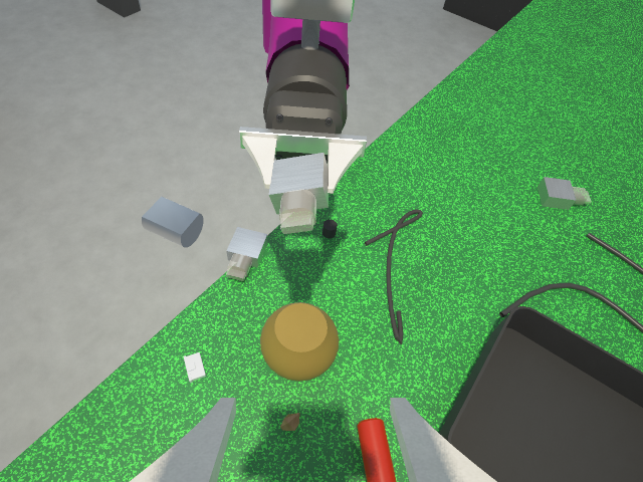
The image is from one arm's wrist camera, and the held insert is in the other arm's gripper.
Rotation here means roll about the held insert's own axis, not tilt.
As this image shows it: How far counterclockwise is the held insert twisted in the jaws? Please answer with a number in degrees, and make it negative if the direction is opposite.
17
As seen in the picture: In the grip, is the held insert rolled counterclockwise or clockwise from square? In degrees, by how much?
counterclockwise, 17°
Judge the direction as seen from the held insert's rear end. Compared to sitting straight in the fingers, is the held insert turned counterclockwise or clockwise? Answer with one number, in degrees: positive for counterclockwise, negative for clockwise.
-17
